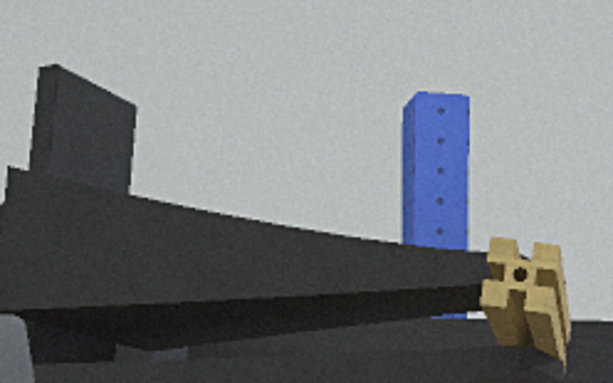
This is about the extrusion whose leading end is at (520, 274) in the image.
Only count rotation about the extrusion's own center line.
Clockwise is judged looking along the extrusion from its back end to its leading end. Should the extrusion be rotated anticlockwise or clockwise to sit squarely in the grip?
clockwise
